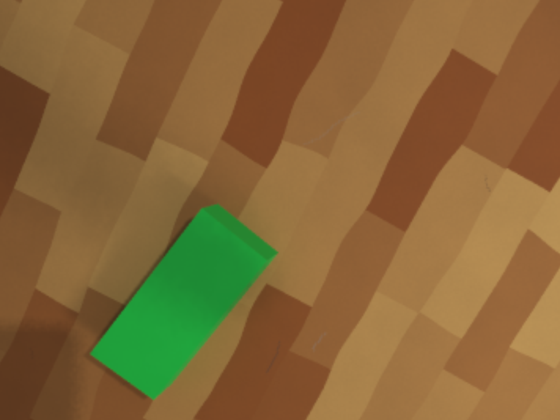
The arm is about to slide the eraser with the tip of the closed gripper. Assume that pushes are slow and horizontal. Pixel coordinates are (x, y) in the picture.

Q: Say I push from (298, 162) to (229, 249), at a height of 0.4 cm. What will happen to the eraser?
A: It slides along with almost no turn.
